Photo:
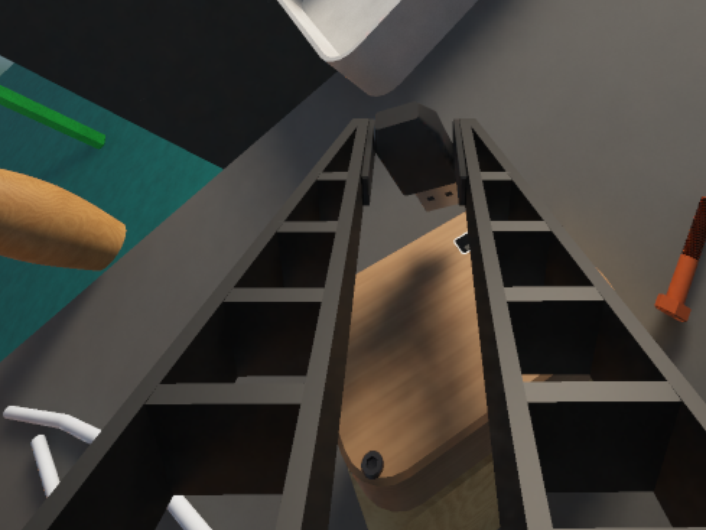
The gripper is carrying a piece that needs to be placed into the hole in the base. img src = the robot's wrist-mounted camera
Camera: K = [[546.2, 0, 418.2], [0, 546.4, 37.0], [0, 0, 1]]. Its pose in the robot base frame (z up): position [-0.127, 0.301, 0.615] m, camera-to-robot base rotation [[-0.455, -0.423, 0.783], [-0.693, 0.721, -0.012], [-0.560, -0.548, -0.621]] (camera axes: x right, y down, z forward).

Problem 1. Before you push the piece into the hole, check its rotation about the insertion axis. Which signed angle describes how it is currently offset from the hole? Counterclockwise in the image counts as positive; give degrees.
-26°
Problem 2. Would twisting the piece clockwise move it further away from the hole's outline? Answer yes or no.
Yes
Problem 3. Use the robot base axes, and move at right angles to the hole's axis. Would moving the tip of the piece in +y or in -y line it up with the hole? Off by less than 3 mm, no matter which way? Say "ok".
-y
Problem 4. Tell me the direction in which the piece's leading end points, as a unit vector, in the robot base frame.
[0.00, 0.28, -0.96]
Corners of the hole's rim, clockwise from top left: x=454, y=240, x=490, y=219, x=500, y=231, x=463, y=254
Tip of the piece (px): x=445, y=200
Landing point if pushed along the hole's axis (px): x=452, y=227
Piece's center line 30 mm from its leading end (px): x=407, y=135
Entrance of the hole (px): x=477, y=236
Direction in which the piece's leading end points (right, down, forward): [0.35, 0.73, 0.59]
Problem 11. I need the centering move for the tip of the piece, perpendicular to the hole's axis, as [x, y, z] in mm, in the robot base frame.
[-6.7, -4.1, -2.1]
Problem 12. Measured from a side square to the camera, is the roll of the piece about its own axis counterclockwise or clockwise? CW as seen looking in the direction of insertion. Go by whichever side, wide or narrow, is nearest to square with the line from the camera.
Clockwise
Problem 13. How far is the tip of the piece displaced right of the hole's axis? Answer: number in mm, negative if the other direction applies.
-7
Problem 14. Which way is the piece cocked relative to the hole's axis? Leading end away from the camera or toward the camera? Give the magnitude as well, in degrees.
Away, 4°
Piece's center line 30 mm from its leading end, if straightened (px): x=427, y=123
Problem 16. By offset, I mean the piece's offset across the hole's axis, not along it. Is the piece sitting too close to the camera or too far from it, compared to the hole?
Too far
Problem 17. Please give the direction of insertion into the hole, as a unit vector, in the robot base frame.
[0.00, 0.46, -0.89]
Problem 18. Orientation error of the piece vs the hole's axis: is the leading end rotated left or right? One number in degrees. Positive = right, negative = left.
10
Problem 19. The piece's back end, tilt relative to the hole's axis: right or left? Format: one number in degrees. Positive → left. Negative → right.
10
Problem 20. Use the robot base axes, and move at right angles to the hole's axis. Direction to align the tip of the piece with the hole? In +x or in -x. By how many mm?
-x, 7 mm
